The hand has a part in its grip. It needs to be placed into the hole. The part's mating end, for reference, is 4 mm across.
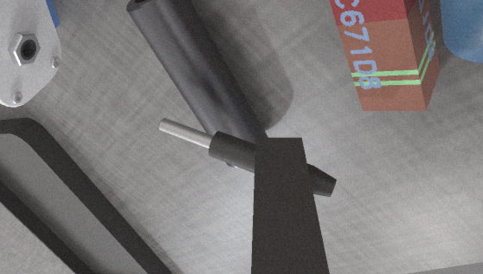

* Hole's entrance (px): (28, 49)
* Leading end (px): (161, 123)
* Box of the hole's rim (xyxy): [22, 42, 34, 57]
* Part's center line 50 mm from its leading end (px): (319, 183)
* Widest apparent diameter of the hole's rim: 15 px
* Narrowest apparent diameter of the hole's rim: 11 px
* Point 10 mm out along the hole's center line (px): (54, 59)
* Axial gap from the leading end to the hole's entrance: 44.0 mm
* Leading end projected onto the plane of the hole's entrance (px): (44, 79)

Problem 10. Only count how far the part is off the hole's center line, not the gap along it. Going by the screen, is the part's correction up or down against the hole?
The correction is up on the screen.

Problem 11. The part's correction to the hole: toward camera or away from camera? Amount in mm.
Toward camera, 11.2 mm.

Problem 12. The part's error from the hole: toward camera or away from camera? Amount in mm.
Away from camera, 11.2 mm.

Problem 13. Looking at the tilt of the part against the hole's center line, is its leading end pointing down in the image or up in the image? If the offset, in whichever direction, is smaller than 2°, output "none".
none
